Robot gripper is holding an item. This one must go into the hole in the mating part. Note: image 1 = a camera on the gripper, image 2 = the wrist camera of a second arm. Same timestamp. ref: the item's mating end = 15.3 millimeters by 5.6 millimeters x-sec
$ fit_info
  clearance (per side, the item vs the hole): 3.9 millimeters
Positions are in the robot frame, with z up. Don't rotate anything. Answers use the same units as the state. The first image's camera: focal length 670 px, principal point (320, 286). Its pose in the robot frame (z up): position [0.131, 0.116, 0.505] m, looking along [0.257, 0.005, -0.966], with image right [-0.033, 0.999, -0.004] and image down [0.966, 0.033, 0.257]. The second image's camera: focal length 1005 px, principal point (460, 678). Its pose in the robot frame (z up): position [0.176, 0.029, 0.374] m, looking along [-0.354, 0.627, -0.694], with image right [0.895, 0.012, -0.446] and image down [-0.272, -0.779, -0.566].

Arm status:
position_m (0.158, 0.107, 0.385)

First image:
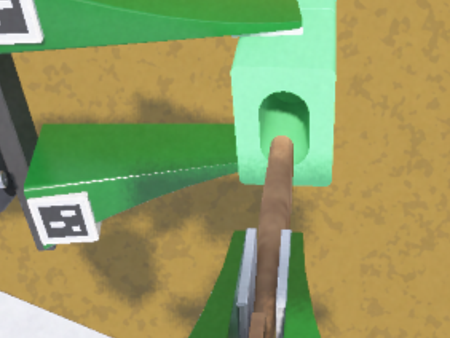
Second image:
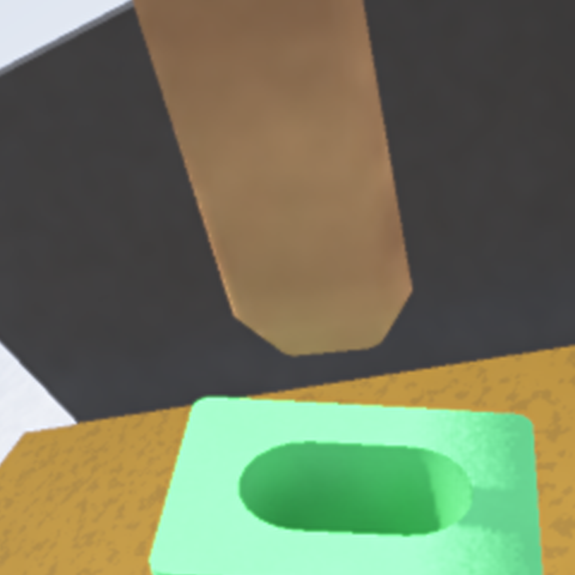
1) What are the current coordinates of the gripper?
(0.158, 0.107, 0.385)
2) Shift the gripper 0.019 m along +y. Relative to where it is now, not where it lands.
(0.000, 0.019, 0.000)
